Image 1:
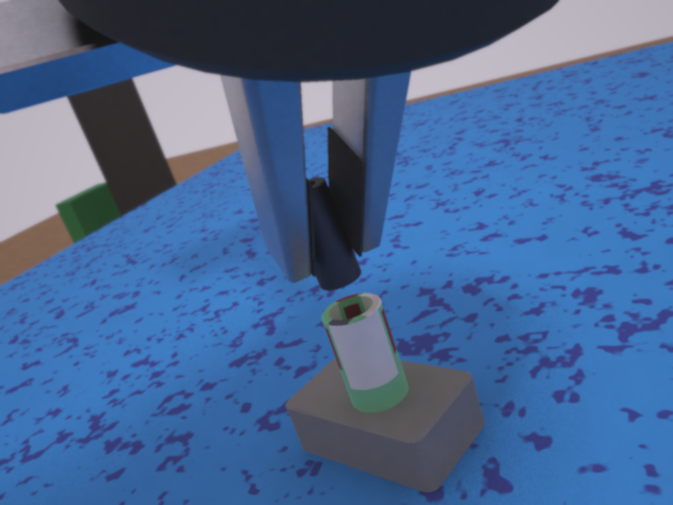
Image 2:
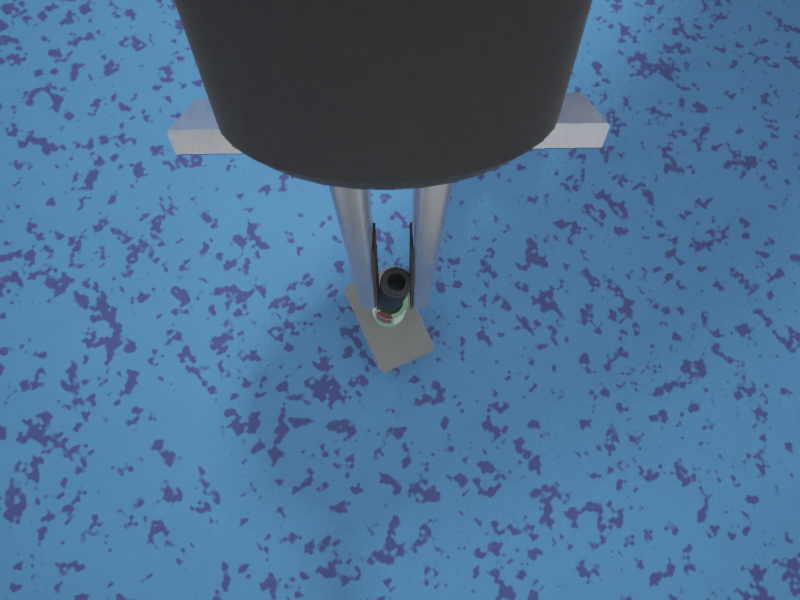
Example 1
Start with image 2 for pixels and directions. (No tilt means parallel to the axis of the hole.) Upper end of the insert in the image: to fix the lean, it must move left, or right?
left
